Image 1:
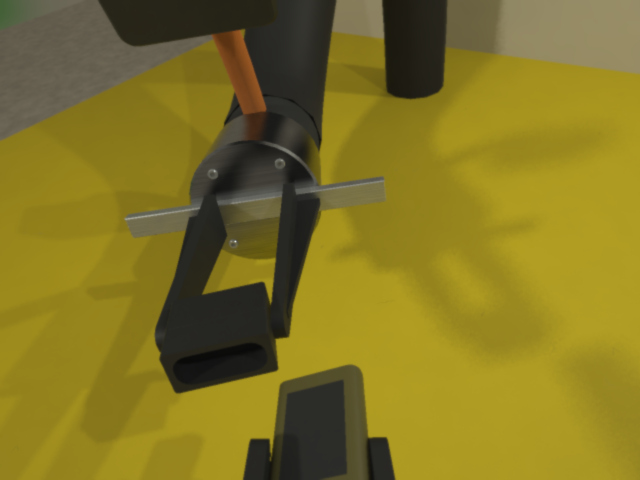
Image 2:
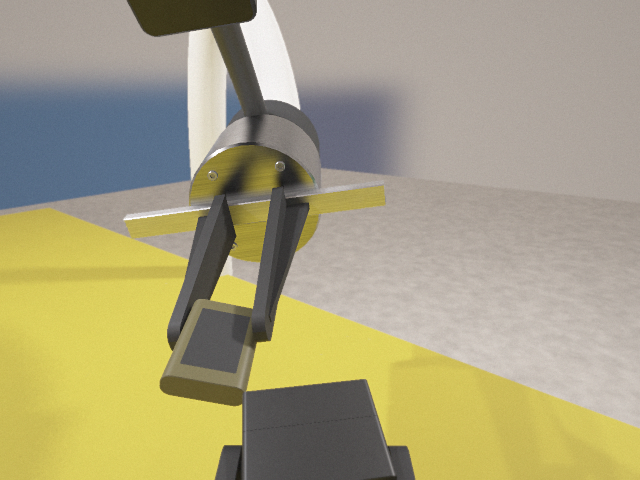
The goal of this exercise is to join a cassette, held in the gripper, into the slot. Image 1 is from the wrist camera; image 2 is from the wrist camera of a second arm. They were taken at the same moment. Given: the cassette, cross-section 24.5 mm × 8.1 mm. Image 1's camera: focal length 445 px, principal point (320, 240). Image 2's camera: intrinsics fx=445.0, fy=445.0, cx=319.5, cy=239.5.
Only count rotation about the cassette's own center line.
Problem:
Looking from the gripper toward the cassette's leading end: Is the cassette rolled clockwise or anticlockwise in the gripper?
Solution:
anticlockwise
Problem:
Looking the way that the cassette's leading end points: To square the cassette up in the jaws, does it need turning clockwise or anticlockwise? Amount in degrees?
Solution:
clockwise, 21°
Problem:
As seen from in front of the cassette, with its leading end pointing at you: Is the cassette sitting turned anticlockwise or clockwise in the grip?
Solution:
clockwise
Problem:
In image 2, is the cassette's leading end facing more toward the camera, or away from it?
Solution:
toward
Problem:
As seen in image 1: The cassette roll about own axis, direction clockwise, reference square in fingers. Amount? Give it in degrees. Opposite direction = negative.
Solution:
-21
